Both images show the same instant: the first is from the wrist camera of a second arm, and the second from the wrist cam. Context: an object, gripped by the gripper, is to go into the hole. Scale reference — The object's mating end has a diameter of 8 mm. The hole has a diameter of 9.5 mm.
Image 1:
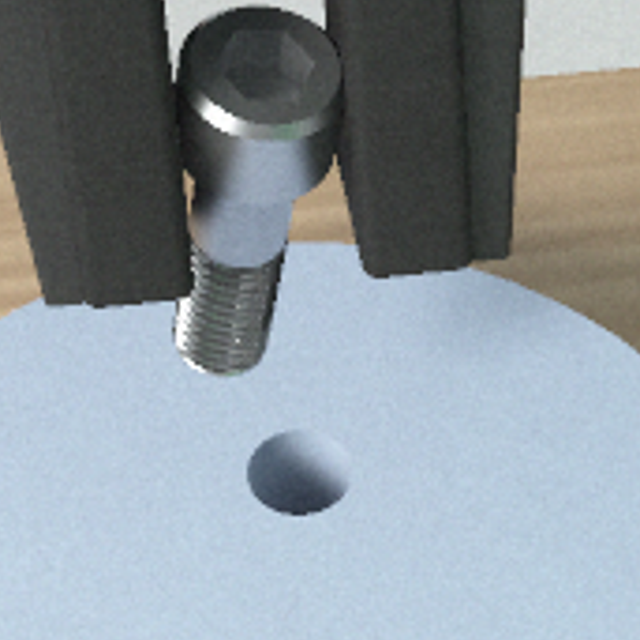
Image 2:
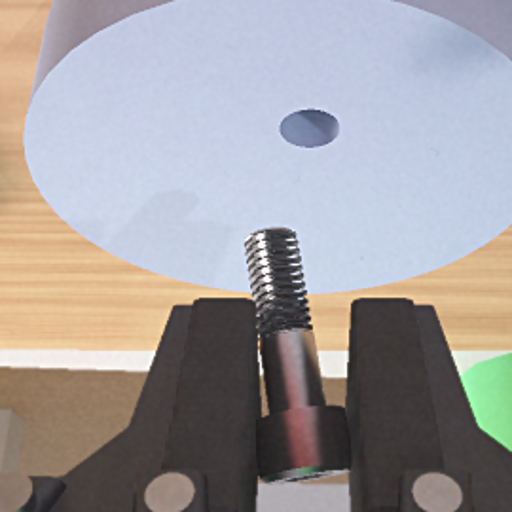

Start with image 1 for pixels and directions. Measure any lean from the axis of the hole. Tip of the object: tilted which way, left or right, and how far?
9° to the left

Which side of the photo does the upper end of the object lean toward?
The right.

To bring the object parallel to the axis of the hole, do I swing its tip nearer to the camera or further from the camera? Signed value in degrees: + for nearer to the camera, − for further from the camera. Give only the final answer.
6
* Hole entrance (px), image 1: [300, 471]
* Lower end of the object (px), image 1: [219, 340]
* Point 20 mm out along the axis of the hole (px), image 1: [289, 324]
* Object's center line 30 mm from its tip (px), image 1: [259, 100]
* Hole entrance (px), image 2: [309, 129]
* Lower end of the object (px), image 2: [270, 237]
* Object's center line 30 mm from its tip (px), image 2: [303, 447]
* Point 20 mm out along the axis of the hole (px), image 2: [310, 241]
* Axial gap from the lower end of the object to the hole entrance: 19.2 mm
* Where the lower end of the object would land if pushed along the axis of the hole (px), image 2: [272, 130]
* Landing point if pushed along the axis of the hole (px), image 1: [234, 480]
